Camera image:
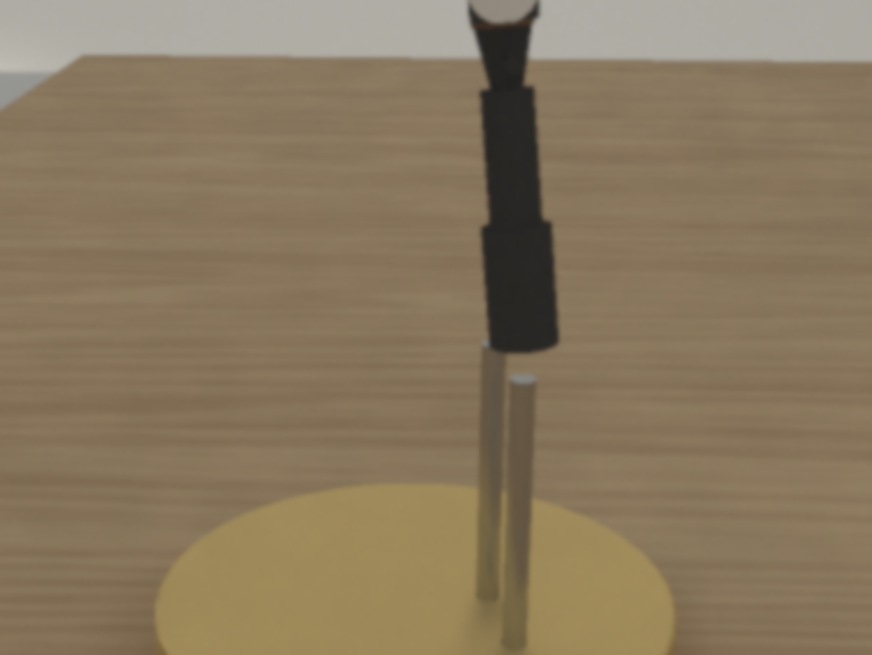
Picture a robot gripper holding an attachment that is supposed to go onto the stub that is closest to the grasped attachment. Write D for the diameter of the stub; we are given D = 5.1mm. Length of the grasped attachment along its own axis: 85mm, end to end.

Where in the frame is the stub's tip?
(522, 378)

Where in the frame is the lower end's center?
(524, 344)

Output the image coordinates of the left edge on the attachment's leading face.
(489, 346)

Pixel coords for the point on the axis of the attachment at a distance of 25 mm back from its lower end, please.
(515, 212)

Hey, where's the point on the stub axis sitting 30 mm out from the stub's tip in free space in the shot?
(527, 223)

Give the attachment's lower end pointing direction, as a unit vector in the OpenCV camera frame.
[0.09, 0.97, 0.24]

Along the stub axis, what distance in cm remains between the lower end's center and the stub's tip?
0.7 cm

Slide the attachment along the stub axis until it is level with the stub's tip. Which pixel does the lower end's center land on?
(523, 378)

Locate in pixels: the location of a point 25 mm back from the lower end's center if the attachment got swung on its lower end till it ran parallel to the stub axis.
(528, 214)

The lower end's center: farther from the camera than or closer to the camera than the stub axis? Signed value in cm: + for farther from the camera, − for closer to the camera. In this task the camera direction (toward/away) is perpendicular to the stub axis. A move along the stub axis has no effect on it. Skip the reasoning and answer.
0.0

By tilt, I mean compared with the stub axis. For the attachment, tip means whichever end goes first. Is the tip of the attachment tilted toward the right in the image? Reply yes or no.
yes

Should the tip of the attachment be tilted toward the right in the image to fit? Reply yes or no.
no

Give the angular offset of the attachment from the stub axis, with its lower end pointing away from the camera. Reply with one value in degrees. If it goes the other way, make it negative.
-4

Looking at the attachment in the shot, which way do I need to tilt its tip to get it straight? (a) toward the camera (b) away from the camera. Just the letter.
b

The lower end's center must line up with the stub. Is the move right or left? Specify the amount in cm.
0.0 cm

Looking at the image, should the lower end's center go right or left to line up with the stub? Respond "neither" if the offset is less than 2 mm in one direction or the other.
neither

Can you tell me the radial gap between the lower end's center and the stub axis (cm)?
0.0

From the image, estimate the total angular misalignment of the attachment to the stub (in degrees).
7
